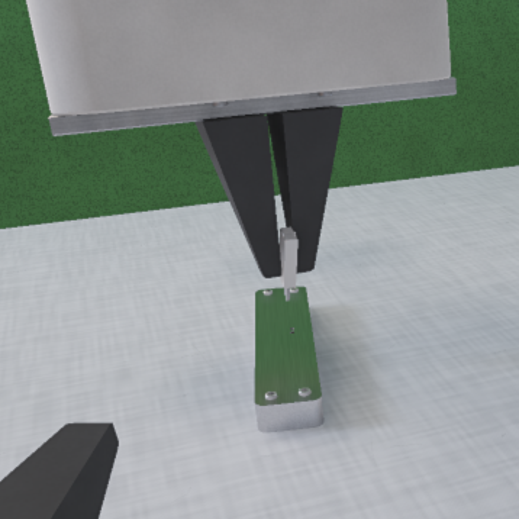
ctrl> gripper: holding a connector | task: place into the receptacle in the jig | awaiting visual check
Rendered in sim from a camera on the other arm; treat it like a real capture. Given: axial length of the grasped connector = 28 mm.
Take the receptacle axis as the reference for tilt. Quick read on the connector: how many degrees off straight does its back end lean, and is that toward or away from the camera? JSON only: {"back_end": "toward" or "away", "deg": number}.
{"back_end": "toward", "deg": 16}
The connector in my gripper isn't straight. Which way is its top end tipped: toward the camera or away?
Toward the camera.
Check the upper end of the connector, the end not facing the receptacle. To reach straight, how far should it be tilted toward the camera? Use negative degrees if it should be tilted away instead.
-16°
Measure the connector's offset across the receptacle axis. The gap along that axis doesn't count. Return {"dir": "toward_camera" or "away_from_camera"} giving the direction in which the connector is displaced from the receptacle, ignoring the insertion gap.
{"dir": "toward_camera"}
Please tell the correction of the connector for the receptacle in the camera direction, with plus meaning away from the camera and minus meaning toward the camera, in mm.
+9.6 mm
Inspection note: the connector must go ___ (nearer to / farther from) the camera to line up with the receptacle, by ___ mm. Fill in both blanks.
Farther from, 9.6 mm
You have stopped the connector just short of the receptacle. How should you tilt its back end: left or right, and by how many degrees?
Left, 6°
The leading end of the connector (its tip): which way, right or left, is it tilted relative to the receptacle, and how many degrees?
Left, 6°
